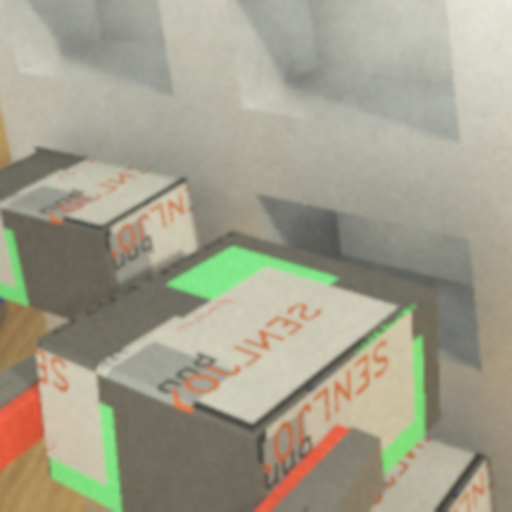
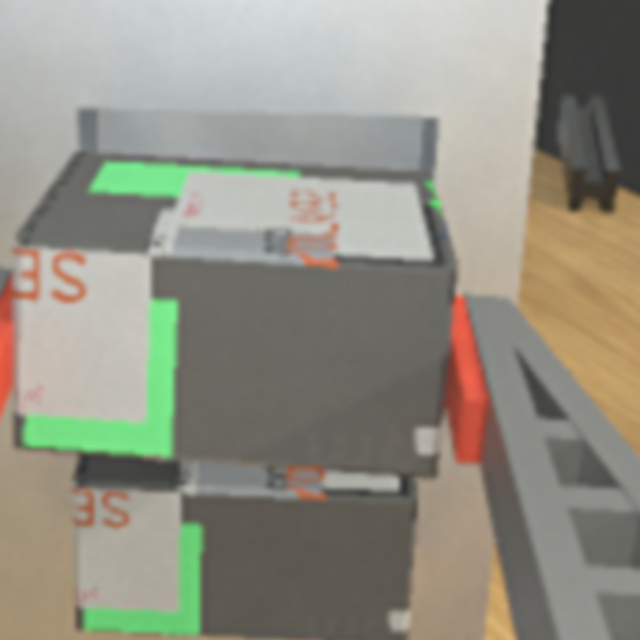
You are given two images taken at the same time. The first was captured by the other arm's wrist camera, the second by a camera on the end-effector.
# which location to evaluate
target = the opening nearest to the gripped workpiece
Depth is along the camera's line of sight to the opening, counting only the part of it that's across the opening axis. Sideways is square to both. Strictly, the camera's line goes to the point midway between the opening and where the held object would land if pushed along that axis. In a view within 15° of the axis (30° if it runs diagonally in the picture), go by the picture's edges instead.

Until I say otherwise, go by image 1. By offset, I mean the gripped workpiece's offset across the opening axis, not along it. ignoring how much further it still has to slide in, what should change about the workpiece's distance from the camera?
make it closer
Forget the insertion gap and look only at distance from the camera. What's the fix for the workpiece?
Move it toward the camera.
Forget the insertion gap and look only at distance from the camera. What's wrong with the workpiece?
Too far from the camera.
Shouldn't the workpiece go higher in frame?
Yes
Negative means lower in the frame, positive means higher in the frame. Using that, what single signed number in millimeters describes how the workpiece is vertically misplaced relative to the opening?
-2 mm
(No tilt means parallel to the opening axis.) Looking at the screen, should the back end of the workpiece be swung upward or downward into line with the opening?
downward
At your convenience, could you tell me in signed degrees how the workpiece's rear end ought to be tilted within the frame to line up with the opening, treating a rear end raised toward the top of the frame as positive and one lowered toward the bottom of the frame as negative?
-4.3°
